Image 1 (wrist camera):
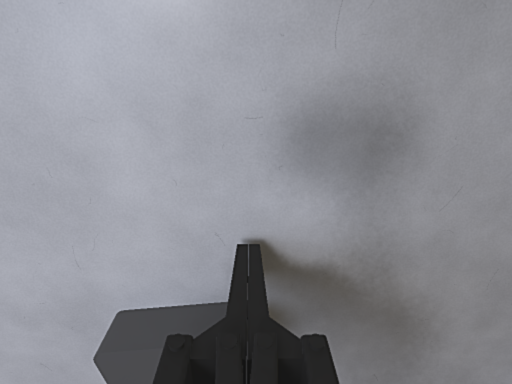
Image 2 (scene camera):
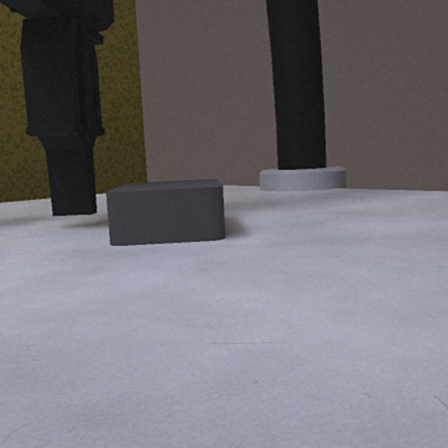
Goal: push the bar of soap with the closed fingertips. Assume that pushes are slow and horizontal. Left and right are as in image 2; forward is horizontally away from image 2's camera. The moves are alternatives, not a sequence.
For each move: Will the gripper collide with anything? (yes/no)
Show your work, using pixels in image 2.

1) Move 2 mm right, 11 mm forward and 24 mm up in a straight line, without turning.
Path of the gripper's tip: [75, 214] to [80, 172]
Height above the table: 8 mm to 32 mm
Nothing is in the way.
Answer: no

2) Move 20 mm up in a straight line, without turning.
Path of the gripper's tip: [75, 214] to [72, 180]
Height above the table: 8 mm to 28 mm
Nothing is in the way.
Answer: no

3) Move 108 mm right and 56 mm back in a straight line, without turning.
Path of the gripper's tip: [75, 214] to [263, 216]
Height above the table: 8 mm to 8 mm
After 24 mm, a finger hits the bar of soap at [126, 184].
Answer: yes

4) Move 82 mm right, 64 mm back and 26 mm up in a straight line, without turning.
Path of the gripper's tip: [75, 214] to [206, 165]
Height above the table: 8 mm to 34 mm
After 28 mm, a finger hits the bar of soap at [125, 184].
Answer: yes

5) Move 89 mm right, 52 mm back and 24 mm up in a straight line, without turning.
Path of the gripper's tip: [75, 214] to [222, 169]
Height above the table: 8 mm to 31 mm
After 25 mm, a finger hits the bar of soap at [126, 184].
Answer: yes
